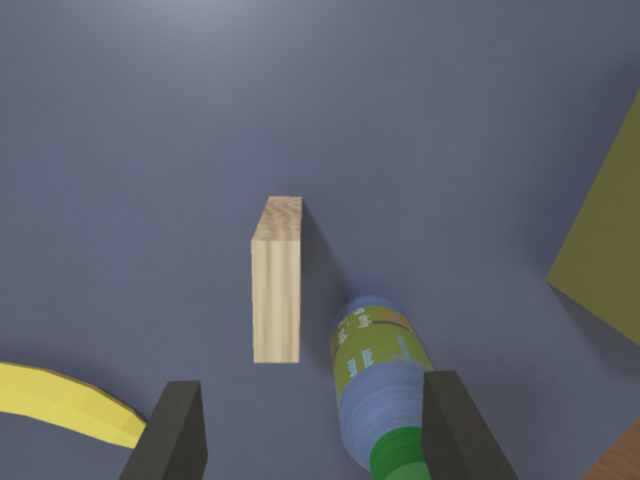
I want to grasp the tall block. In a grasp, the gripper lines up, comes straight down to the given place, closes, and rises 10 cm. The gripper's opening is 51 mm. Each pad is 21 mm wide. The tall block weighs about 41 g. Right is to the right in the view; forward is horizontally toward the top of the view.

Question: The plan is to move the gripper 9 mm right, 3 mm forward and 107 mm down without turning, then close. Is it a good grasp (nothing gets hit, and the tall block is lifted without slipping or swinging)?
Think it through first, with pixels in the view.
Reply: Open fingertips: [273, 262] and [384, 259]
Their height above the table: 40 mm
Way in: a finger hits the tall block at [252, 280].
Answer: No.
